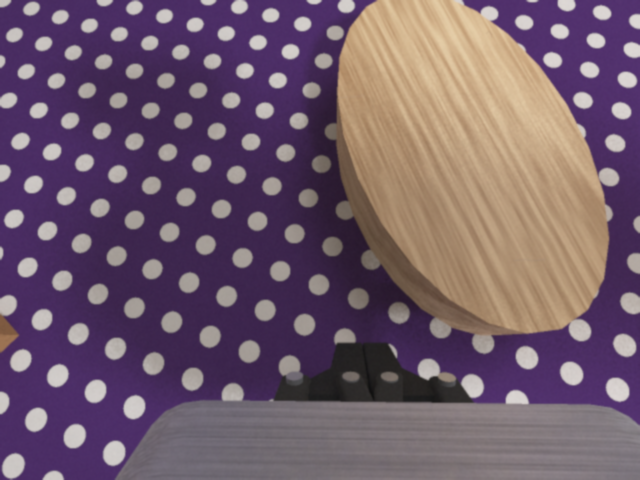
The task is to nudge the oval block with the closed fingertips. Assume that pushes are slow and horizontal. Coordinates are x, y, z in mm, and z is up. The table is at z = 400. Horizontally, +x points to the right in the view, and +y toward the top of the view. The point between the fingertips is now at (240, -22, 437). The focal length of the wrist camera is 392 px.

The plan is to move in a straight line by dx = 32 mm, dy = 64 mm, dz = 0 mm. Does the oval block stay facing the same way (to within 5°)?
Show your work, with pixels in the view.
The push goes from (362, 363) to (441, 185).
In the view, it goes mostly up.
The center of mass is at (448, 164). Projected to the push's height, it's at (460, 146).
The push's line passes through the center of mass.
Pushing up, through the center of mass, slides it with almost no turn.
Answer: Yes

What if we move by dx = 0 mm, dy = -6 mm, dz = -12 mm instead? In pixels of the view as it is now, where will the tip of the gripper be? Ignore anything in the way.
(360, 380)

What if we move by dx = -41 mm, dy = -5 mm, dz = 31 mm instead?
(213, 389)

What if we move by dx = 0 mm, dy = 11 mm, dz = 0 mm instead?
(361, 330)
